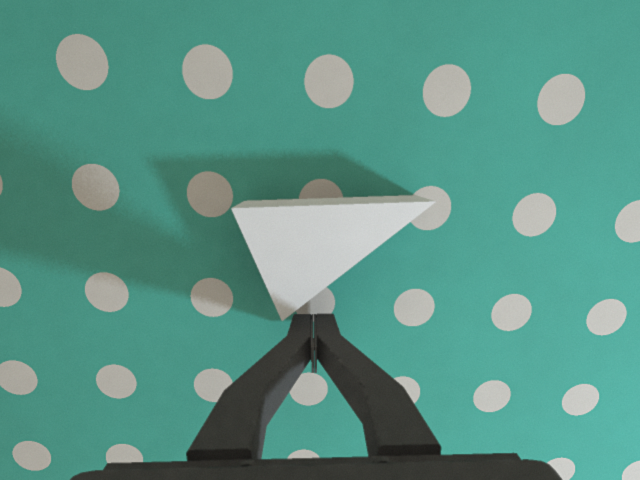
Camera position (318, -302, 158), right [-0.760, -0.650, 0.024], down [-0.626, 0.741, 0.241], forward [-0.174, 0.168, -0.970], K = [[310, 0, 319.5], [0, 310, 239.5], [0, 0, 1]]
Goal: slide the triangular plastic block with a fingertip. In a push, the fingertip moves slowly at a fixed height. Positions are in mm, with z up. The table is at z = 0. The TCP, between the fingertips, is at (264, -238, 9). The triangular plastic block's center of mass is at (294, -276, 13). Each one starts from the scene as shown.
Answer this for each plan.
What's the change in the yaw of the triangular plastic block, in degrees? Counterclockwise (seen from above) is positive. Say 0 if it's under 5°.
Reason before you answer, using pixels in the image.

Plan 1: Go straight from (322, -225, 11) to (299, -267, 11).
Center of mass: (315, 238)
Path: (207, 278) to (295, 245)
The line of the push goes through the center of mass.
That leaves almost no lever to turn it.
Answer: 0

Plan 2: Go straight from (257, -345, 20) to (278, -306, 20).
Center of mass: (315, 238)
Path: (481, 179) to (385, 215)
The line of the push goes through the center of mass.
That leaves almost no lever to turn it.
Answer: 0

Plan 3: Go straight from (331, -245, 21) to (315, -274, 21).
Center of mass: (315, 238)
Path: (209, 241) to (278, 215)
Looking along the push, its line passes 18 mm left of the center of mass.
Pushing on the left turns it clockwise.
Answer: -28

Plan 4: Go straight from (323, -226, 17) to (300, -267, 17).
Center of mass: (315, 238)
Path: (204, 280) to (294, 247)
Looking along the push, its line passes 1 mm left of the center of mass.
That leaves almost no lever to turn it.
Answer: 0
